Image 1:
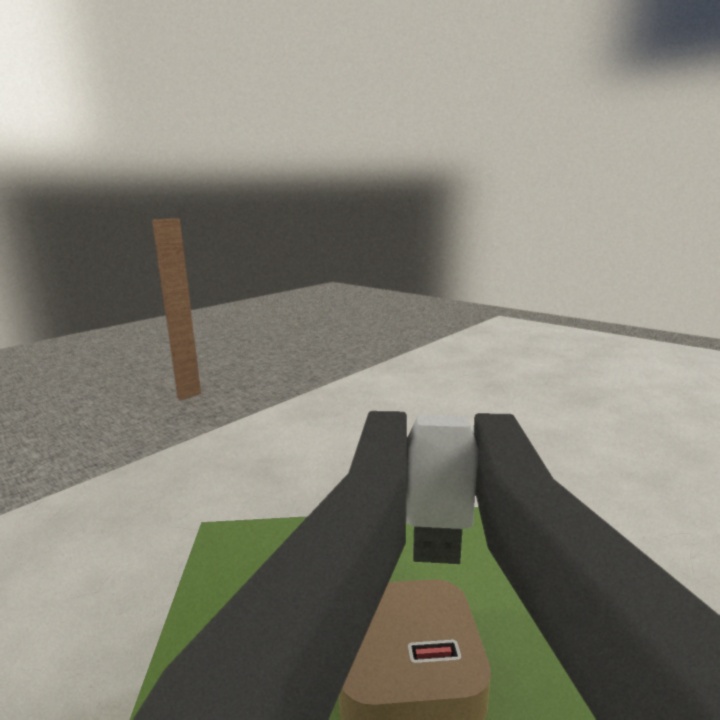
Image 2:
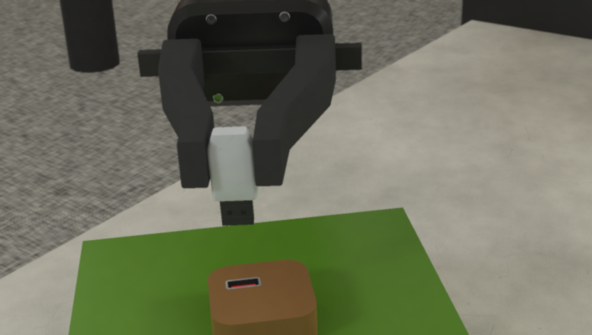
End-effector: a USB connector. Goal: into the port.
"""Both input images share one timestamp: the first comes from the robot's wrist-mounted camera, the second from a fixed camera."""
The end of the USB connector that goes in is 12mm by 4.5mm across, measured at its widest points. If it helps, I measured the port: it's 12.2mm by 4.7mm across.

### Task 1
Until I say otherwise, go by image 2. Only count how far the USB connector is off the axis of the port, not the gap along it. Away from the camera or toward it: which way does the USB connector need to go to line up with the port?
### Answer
away

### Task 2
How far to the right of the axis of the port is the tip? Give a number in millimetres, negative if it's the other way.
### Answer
0.0

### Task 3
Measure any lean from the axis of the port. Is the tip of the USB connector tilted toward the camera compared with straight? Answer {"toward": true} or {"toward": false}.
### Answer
{"toward": false}

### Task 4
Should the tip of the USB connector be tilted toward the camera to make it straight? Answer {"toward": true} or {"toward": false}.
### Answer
{"toward": true}

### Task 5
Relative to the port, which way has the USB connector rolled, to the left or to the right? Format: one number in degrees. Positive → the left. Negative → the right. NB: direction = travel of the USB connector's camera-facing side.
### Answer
9

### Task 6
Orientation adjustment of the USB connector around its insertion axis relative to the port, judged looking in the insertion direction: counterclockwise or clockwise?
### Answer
counterclockwise
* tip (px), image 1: (436, 557)
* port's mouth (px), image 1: (434, 651)
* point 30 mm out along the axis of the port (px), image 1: (438, 561)
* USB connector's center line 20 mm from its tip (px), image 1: (439, 489)
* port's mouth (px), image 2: (243, 283)
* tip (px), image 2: (238, 222)
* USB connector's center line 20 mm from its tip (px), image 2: (233, 176)
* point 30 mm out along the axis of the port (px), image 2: (237, 217)
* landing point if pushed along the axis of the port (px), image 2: (243, 286)
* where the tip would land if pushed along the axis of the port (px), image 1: (432, 643)
